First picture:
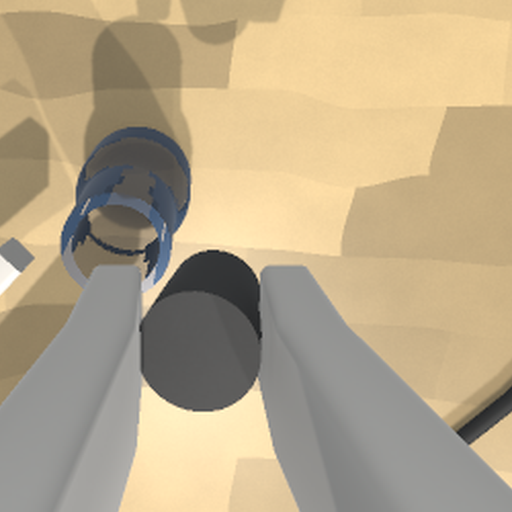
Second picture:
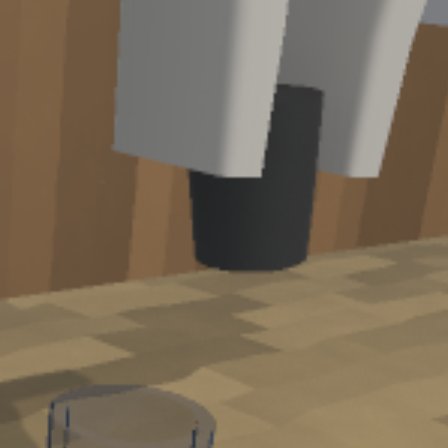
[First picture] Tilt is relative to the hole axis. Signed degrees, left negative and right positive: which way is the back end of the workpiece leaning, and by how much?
-8°
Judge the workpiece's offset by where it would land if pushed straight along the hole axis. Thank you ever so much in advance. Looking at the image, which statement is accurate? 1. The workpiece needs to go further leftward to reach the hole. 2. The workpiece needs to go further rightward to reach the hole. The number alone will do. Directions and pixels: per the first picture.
1
